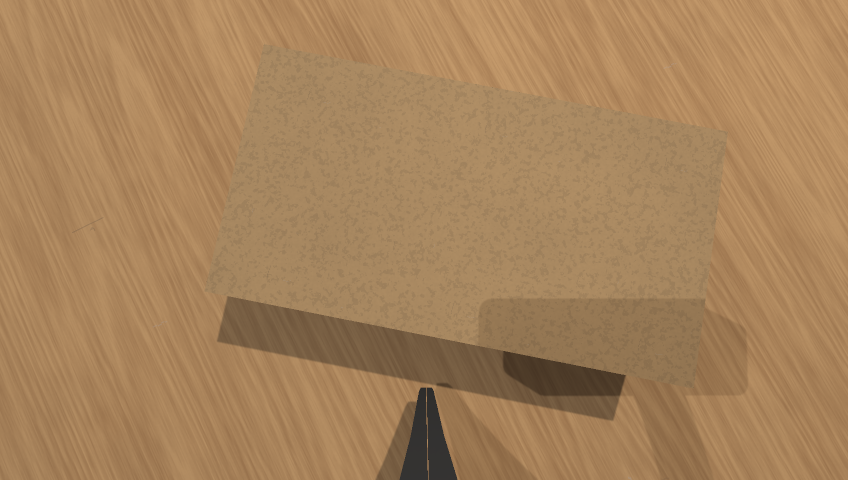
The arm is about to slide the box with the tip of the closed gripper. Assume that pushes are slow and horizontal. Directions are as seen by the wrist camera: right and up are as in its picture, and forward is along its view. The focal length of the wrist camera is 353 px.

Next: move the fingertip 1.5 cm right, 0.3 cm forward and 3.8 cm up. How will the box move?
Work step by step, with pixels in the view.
The push goes from [426, 391] to [471, 273].
In the view, it goes mostly up.
The center of mass is at [464, 217].
The push's line passes right of the center of mass.
Pushing up, right of the center of mass, turns it counterclockwise.
Answer: It slides, and turns counterclockwise by about 10° (seen from above).

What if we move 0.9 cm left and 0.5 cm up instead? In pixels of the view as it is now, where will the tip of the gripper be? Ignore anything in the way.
[399, 375]
